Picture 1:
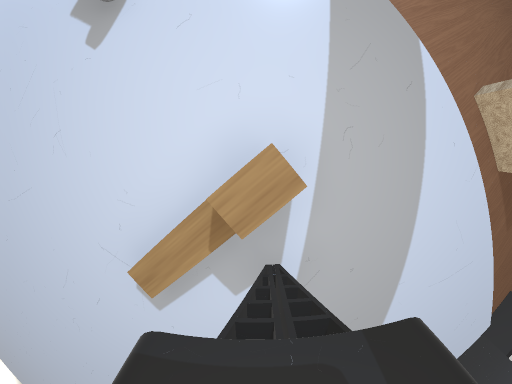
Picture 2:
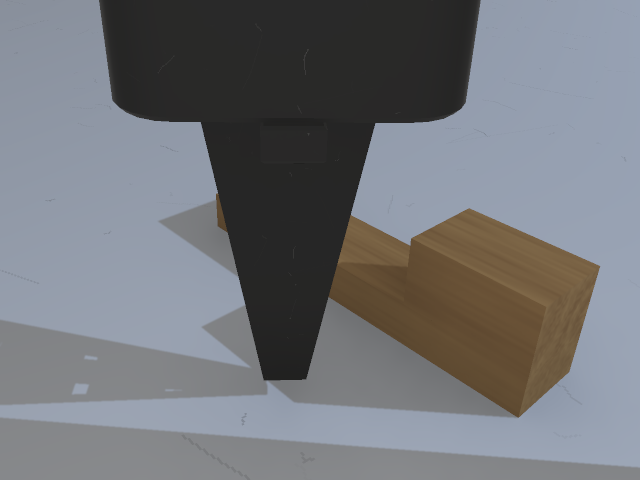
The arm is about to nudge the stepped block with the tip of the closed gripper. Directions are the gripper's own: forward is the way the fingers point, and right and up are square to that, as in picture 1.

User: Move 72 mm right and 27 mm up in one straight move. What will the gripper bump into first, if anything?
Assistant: Nothing

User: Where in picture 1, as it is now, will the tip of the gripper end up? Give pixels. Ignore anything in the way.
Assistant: (371, 231)

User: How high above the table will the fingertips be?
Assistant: 7 mm

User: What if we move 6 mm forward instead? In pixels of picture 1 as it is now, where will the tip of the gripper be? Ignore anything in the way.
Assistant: (272, 267)

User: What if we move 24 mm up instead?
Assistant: (273, 240)
